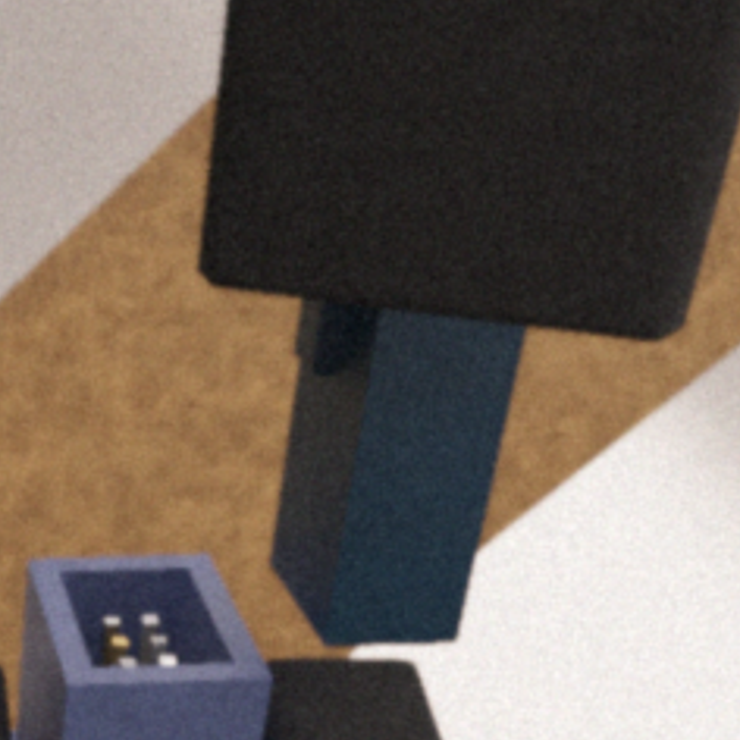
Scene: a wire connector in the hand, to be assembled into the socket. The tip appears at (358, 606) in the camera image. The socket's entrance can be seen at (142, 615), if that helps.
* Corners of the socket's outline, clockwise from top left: (58, 571), (188, 567), (234, 662), (92, 667)
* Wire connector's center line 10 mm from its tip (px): (392, 416)
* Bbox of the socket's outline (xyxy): [58, 567, 234, 667]
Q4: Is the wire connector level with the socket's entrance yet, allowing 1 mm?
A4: Yes
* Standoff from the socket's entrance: 0 mm
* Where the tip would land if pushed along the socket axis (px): (356, 614)
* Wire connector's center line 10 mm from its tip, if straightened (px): (395, 421)
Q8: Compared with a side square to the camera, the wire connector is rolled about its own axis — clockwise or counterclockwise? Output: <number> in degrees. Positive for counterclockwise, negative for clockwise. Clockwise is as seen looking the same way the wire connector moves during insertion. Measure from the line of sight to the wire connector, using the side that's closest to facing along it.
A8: 23.1
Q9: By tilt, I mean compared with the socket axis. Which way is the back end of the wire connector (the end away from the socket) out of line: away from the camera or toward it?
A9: Away from the camera
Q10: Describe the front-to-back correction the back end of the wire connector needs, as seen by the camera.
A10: Leaning toward the camera
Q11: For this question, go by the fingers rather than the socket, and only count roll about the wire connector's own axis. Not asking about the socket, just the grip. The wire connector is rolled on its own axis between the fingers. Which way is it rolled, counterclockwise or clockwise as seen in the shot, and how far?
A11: Counterclockwise, 30.0°
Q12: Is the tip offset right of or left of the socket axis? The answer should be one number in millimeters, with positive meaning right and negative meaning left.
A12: 10
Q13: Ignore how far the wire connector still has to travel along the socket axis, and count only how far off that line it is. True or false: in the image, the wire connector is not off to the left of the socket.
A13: True
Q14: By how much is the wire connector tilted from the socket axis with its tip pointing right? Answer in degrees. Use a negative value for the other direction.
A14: 0.8
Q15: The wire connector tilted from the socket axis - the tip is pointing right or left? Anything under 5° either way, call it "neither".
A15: neither
